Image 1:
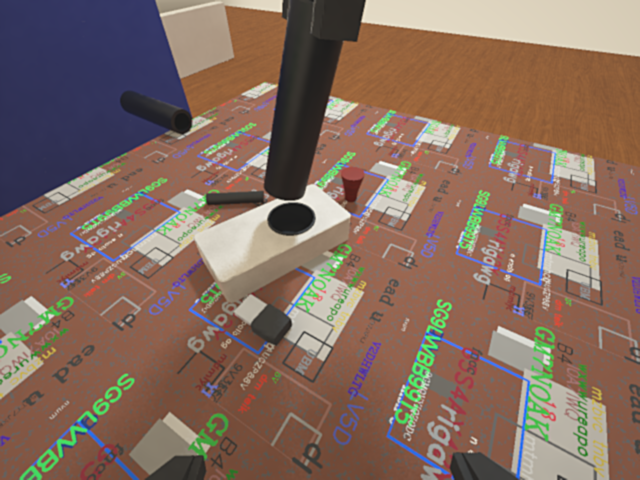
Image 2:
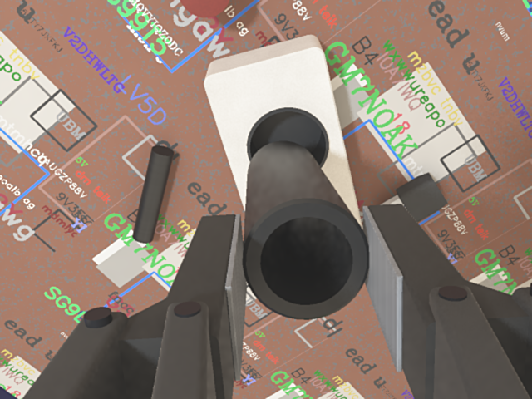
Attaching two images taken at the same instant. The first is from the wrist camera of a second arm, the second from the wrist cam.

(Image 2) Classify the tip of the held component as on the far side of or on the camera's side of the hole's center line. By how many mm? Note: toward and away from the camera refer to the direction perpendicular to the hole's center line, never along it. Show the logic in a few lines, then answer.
Image 2: tip at [282, 176], hole at [287, 147]
Image 1: tip at [284, 188], hole at [291, 217]
Let g be the gap along the axis, d the offset away from image 2's camera, and s the offset to the right in image 2
s ≈ -3.6 mm
In image 2 it looks 12.2 mm out along the axis: 0.39 g + 0.92 d + 0.02 s = 12.2
In image 1 it looks 21.9 mm out along the axis: 0.74 g - 0.22 d - 0.63 s = 21.9
Solving: g = 27.1 mm, d = 1.9 mm
Answer: far side, 1.9 mm
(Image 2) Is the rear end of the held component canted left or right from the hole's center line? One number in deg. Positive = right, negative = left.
2
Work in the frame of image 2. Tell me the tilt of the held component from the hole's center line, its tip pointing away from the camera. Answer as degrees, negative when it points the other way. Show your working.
If it were straight, the held component would be seen about 26° from end-on
It's seen about 11° from end-on
Its rear end leans 26 - 11 = 15° towards the camera, so its tip points away from the camera
Answer: 15
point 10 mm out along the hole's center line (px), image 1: [290, 207]
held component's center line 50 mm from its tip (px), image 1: [297, 123]
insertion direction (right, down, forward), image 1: [0.00, 0.69, 0.72]
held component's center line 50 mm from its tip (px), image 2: [290, 202]
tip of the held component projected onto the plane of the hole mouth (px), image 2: [280, 152]
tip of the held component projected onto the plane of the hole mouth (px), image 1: [287, 215]
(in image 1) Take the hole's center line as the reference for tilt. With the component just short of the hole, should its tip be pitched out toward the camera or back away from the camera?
Back away from the camera
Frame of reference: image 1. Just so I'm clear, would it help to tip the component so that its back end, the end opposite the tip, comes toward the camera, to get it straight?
Yes
